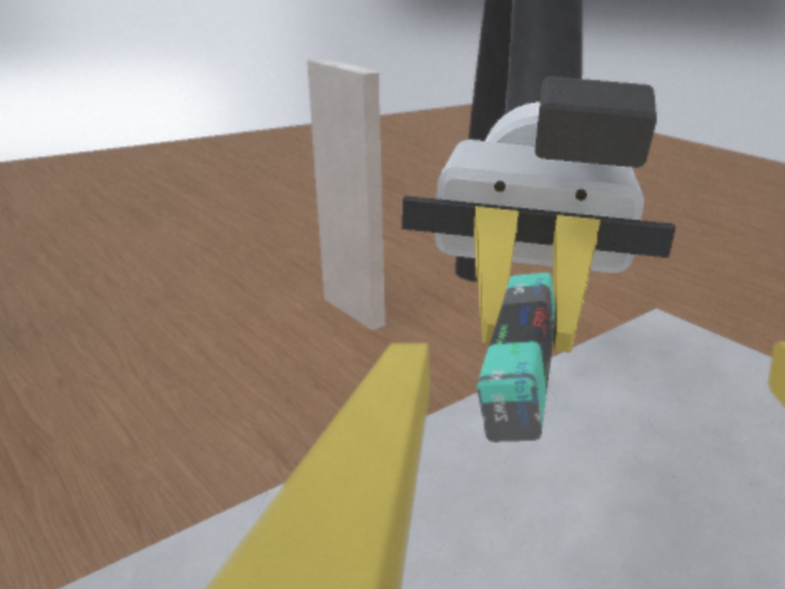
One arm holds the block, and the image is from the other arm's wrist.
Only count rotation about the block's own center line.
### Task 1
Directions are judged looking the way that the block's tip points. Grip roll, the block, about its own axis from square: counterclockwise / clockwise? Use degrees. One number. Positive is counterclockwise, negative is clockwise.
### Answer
-14
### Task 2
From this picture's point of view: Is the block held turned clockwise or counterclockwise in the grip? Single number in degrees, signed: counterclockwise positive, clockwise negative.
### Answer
14
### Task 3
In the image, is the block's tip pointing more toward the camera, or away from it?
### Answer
Toward
